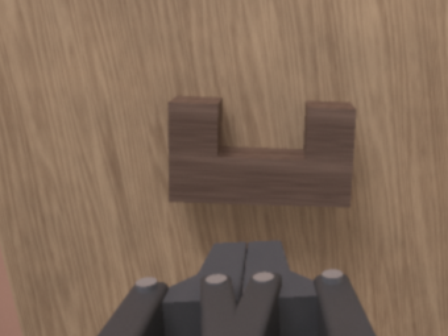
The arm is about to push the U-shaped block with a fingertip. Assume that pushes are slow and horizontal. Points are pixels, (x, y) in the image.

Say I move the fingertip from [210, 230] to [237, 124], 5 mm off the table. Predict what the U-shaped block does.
It slides, and turns clockwise by about 25° (seen from above).

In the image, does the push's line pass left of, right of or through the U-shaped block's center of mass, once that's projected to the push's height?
Left of it

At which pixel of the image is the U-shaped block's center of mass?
[261, 158]

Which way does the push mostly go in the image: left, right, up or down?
up
